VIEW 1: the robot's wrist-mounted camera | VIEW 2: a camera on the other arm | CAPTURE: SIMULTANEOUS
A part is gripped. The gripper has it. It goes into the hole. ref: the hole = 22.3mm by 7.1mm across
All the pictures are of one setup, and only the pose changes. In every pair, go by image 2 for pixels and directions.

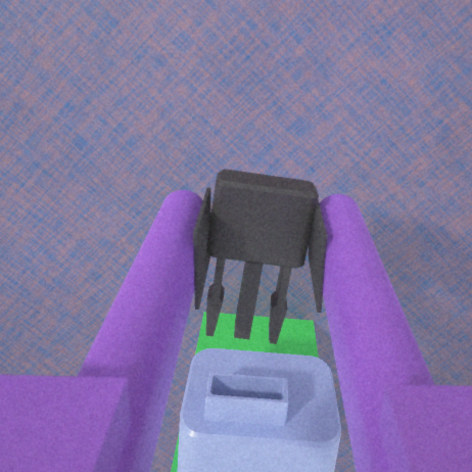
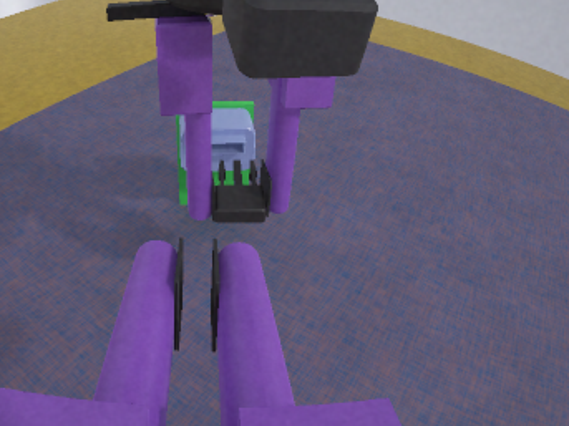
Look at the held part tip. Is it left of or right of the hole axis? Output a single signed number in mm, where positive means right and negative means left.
4.2
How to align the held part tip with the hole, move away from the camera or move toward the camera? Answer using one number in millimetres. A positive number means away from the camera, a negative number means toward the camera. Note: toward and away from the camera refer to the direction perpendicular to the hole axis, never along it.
3.6
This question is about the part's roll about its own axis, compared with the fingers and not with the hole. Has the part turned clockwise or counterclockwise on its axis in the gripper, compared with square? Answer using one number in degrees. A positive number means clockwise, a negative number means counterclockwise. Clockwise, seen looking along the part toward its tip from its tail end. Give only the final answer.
-1
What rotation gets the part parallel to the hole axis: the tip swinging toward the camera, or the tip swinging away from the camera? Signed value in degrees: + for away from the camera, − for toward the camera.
0
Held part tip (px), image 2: (236,164)
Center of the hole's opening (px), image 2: (226,148)

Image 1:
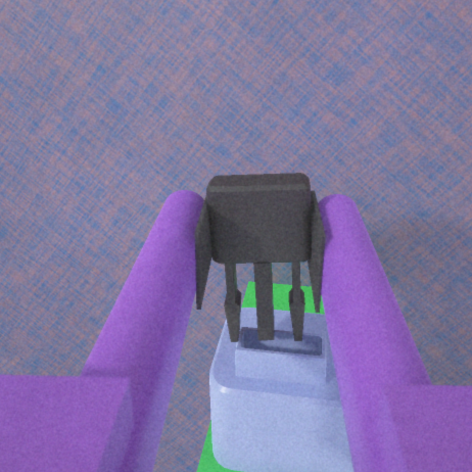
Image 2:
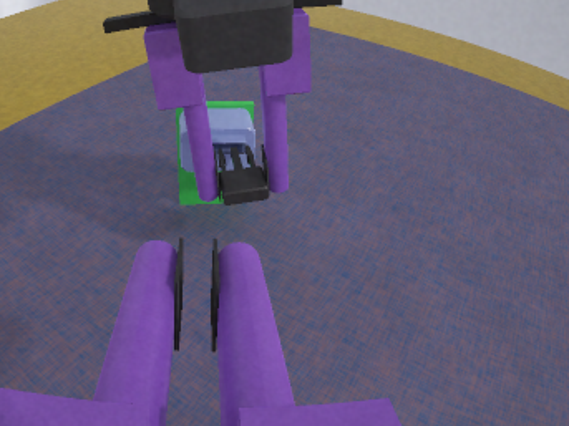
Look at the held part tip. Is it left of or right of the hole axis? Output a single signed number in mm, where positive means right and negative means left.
4.1
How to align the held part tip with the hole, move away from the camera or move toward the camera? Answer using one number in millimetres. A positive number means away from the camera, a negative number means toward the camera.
-2.0
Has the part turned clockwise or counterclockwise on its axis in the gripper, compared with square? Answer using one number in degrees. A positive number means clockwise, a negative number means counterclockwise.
2
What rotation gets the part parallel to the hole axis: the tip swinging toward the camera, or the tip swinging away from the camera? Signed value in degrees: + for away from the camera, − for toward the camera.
2
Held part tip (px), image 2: (233,151)
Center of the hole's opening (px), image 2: (226,148)
